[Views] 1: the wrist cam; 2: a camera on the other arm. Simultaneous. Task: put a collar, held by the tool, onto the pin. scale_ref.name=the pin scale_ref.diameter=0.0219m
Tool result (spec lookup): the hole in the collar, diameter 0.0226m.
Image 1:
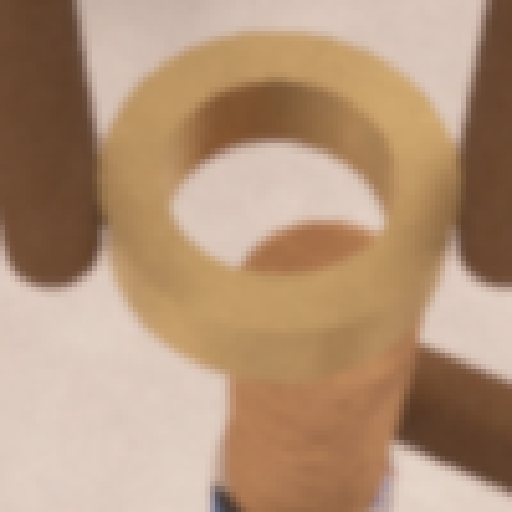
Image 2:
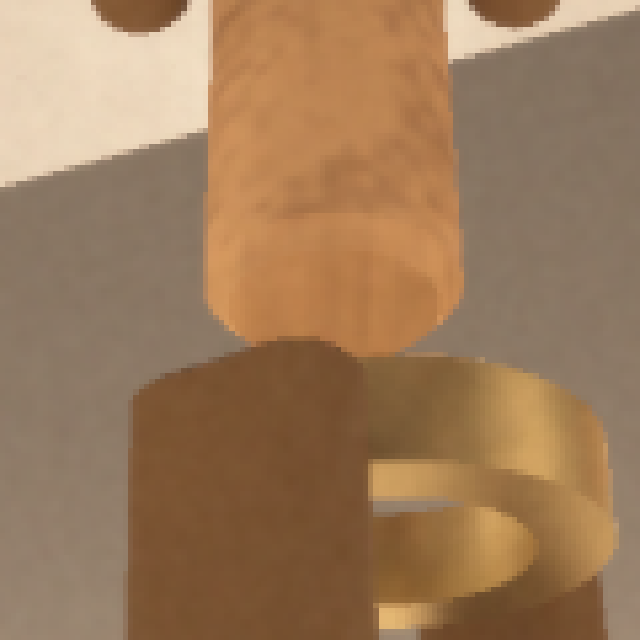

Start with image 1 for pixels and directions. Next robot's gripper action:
Shift the collar 6.3 mm to the right and 2.3 mm away from the viewer. Then guide it straight on.
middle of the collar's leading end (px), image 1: (276, 234)
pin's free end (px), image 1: (329, 291)
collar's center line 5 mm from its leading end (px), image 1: (278, 201)
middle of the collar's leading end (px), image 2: (393, 458)
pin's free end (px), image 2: (334, 310)
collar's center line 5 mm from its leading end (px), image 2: (394, 513)
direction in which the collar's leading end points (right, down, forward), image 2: [-0.01, -0.90, 0.43]
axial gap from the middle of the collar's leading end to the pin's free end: 11.6 mm
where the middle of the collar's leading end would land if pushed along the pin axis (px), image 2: (388, 339)
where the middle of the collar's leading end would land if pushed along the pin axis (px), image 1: (271, 303)
